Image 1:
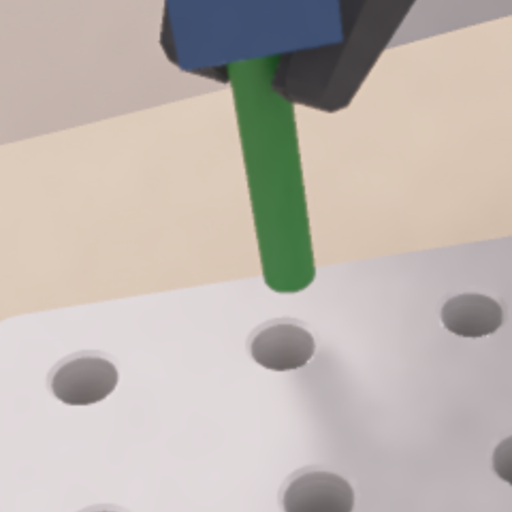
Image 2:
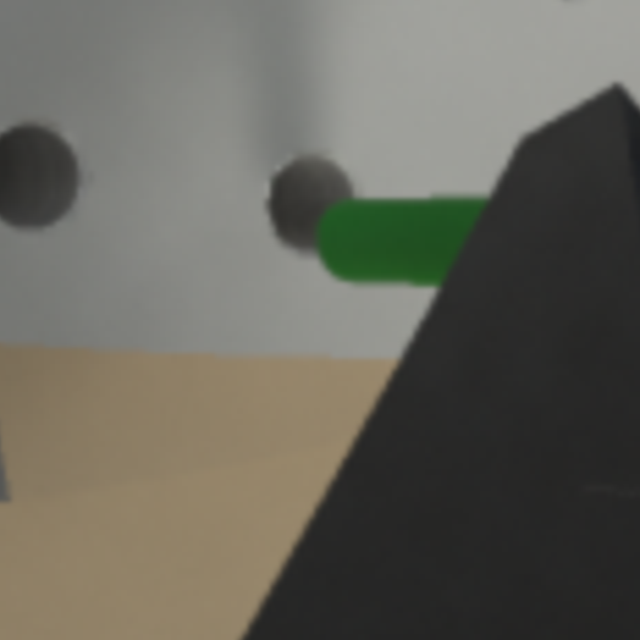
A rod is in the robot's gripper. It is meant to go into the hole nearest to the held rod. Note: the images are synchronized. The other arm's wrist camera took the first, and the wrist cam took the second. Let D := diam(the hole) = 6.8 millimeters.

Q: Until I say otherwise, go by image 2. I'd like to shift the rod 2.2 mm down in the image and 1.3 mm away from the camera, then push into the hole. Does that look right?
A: No. That move goes the wrong way. Tilt the rod's tail end 5 deg down in the image and 3 deg toward the camera, pivoting on its leading end. Shift the rod 2.2 mm up in the image and 1.3 mm away from the camera. Then guide it straight in.

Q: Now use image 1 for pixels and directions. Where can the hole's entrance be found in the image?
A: (282, 343)

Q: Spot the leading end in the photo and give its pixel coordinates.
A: (289, 277)

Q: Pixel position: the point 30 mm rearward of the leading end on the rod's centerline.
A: (256, 52)

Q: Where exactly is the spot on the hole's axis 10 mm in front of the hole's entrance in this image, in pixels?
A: (277, 273)

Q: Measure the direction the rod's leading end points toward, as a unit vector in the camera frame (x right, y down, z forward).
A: [0.04, 0.72, 0.69]

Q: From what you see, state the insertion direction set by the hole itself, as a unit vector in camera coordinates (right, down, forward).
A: [0.00, 0.78, 0.62]

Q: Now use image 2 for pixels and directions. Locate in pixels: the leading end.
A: (347, 241)

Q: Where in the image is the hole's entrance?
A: (315, 204)

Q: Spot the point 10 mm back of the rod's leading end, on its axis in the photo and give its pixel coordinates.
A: (440, 241)

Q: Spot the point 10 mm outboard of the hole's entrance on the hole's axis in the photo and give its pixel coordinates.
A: (391, 213)

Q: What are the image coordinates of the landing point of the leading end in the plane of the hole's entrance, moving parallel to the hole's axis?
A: (294, 232)

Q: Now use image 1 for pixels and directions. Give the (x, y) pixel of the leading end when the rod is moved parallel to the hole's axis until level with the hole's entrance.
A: (293, 327)

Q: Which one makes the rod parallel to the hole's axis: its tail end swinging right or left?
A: right

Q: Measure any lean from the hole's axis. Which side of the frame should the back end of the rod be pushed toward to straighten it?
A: Right
